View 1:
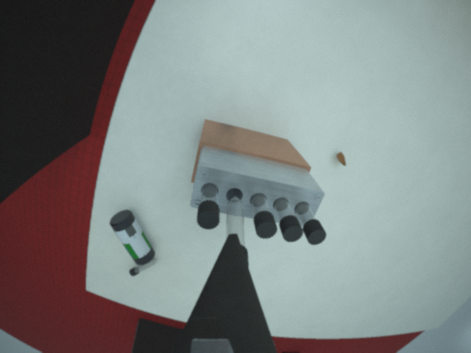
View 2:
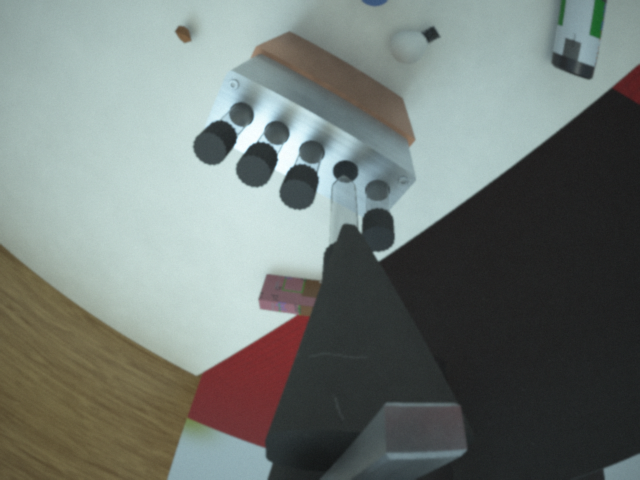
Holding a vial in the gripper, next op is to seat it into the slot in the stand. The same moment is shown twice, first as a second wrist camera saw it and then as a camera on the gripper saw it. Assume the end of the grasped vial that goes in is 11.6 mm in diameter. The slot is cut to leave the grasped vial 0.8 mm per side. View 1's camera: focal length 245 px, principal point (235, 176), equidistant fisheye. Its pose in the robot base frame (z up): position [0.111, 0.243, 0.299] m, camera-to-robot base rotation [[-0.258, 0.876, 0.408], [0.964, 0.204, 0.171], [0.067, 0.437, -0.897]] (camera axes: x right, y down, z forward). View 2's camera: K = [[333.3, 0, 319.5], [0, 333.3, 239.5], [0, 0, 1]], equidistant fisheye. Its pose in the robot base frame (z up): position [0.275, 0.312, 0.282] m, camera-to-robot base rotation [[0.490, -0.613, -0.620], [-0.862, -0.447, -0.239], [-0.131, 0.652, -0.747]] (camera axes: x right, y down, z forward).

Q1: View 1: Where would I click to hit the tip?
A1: (235, 197)

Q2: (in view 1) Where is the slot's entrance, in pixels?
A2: (234, 195)

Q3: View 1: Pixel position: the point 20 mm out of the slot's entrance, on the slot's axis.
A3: (236, 209)

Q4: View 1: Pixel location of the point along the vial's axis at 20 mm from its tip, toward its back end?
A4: (235, 214)

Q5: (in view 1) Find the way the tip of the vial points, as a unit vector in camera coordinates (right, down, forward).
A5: [0.00, -0.48, 0.88]

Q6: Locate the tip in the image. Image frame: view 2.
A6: (343, 178)

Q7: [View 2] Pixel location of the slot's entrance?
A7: (345, 171)

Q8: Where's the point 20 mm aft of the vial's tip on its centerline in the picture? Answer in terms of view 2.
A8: (343, 200)

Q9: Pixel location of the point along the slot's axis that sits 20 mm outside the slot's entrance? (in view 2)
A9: (342, 193)

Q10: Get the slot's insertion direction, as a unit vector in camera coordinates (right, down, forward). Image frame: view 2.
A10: [0.13, -0.65, 0.75]

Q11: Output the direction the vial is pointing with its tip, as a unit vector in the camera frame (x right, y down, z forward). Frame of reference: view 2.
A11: [0.05, -0.64, 0.77]

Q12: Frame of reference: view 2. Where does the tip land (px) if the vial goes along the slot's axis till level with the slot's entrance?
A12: (344, 172)

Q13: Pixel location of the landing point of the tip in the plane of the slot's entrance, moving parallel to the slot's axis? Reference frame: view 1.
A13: (234, 194)

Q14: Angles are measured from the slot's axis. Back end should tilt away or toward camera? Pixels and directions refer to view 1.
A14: toward

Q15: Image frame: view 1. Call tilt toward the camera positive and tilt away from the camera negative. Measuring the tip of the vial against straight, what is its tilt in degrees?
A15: +2.2°

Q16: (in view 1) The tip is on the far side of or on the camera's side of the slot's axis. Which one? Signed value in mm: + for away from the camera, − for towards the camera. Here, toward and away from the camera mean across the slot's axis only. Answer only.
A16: -0.8

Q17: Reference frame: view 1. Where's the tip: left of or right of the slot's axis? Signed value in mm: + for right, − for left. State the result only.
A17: 0.4
